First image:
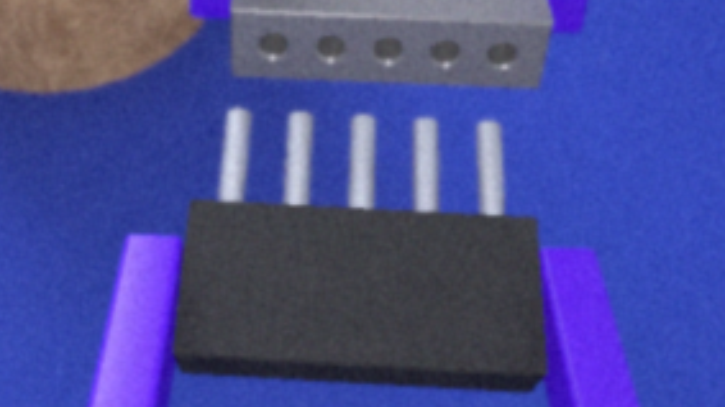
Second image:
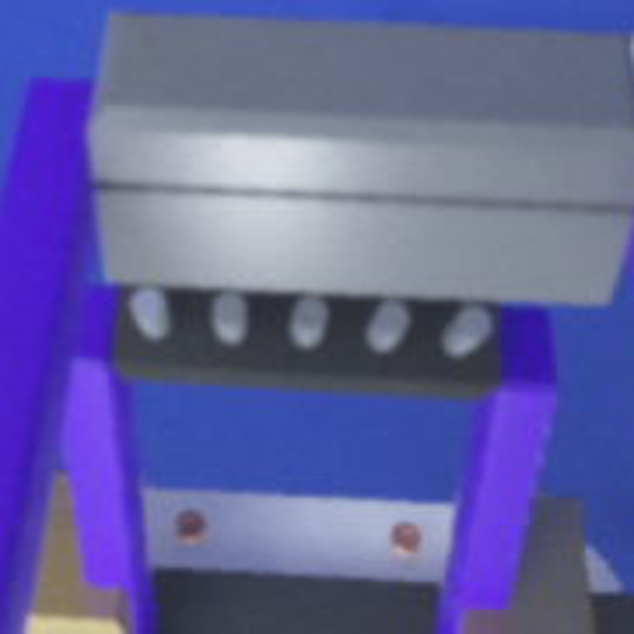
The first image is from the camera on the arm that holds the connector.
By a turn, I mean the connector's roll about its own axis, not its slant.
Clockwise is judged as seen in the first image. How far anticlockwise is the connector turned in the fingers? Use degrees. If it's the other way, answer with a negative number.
0
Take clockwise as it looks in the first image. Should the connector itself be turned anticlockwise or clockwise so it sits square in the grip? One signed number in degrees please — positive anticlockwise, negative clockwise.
0
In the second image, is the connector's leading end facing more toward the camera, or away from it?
Toward
